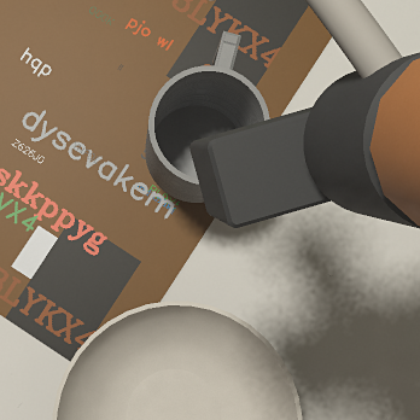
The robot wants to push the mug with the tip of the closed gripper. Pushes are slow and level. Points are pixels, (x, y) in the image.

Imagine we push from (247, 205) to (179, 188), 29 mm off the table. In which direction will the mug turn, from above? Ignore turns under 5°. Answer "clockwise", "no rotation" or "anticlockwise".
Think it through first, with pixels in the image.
In the image, it goes mostly left.
The center of mass is at (203, 132). Projected to the push's height, it's at (201, 136).
The push's line passes below the center of mass.
Pushing left, below the center of mass, turns it clockwise.
Answer: clockwise
